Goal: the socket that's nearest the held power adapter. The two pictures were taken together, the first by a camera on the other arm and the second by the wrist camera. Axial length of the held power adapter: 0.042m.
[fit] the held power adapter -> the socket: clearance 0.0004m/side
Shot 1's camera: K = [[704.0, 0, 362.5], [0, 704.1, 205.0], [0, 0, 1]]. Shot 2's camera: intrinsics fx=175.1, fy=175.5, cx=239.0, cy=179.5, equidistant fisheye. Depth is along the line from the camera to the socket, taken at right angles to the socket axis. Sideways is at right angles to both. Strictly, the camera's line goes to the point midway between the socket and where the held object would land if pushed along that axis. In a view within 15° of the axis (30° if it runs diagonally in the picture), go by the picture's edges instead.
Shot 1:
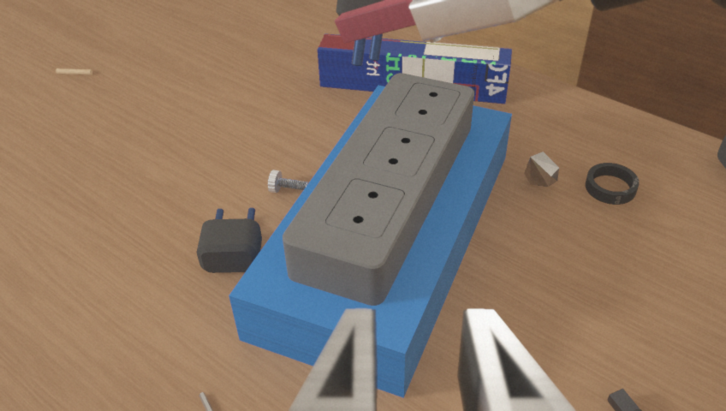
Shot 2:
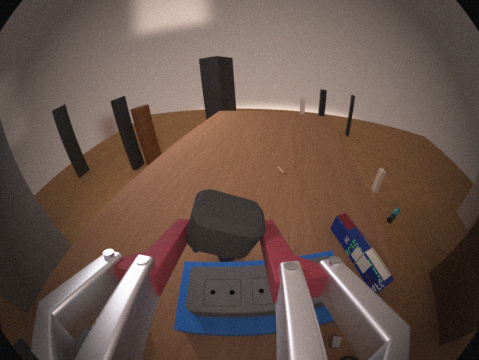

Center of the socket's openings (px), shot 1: (365, 207)
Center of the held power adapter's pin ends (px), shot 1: (365, 62)
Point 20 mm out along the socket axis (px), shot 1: (364, 176)
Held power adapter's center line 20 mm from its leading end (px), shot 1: (372, 13)
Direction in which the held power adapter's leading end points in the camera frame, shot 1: [-0.14, 0.92, 0.37]
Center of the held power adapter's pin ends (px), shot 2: (210, 253)
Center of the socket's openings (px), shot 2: (222, 292)
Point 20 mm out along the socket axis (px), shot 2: (219, 285)
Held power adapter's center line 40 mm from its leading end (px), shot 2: (230, 211)
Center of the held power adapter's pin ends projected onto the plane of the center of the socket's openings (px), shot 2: (226, 292)
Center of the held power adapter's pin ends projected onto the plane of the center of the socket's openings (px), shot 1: (368, 201)

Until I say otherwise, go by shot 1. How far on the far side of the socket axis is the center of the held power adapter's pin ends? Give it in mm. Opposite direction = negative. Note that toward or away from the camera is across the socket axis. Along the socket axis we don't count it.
+3.8

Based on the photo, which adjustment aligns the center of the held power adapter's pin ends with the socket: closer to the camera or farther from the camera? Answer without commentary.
Closer

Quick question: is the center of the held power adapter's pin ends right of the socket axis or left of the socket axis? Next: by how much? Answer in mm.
Right, 1.6 mm

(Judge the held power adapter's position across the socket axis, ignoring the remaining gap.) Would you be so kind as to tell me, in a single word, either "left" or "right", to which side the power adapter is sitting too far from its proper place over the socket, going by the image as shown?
right

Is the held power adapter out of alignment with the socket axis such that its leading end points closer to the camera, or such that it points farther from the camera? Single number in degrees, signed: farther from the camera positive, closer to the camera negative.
-21

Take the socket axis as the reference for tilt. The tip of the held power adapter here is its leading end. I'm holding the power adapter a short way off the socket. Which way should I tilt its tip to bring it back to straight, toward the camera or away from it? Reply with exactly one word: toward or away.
away
